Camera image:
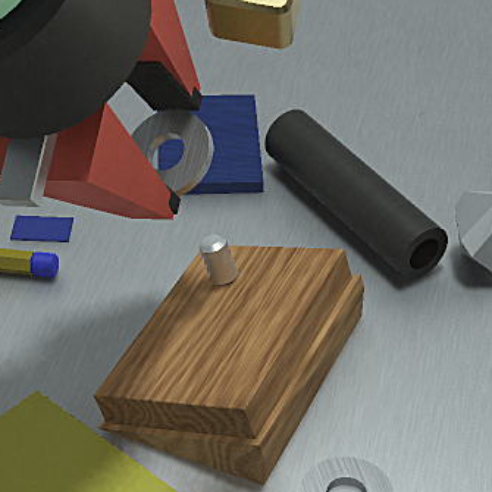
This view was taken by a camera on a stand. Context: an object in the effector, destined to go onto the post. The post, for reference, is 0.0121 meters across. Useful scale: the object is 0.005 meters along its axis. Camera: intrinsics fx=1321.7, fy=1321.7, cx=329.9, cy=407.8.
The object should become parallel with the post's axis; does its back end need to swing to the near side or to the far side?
Far side
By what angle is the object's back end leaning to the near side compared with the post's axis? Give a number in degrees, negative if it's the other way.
+28.6
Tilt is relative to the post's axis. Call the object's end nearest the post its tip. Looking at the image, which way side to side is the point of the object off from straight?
Right
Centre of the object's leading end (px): [171, 156]
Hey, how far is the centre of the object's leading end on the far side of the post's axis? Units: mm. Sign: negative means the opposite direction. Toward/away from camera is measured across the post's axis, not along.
-3.6
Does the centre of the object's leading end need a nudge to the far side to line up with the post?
Yes
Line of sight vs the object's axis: 37.3°
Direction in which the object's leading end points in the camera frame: [0.33, 0.27, 0.91]
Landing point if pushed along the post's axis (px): [204, 247]
